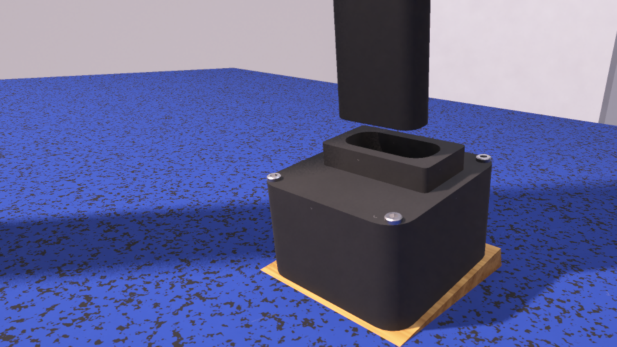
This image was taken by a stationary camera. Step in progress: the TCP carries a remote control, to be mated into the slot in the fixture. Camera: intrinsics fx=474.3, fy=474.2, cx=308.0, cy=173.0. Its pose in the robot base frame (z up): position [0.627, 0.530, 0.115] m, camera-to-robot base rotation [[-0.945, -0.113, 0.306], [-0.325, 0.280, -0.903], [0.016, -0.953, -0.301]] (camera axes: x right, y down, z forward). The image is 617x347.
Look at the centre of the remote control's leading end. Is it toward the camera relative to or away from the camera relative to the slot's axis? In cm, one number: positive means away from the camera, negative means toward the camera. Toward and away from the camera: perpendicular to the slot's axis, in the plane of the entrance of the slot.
-0.3
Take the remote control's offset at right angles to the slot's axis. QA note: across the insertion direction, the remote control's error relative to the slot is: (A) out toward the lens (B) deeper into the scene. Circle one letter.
A
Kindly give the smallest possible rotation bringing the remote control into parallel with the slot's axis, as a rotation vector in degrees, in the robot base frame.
[0, 0, 0]
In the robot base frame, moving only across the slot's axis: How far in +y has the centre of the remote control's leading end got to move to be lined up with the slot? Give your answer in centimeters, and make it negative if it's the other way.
-0.4
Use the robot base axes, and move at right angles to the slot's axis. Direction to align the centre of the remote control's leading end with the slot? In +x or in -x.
-x
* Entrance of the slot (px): (390, 143)
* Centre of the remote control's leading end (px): (381, 119)
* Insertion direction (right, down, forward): [0.08, 0.92, 0.39]
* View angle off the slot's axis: 70°
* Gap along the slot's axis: 1.2 cm
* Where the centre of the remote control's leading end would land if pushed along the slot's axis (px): (382, 146)
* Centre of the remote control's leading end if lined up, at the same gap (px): (390, 117)
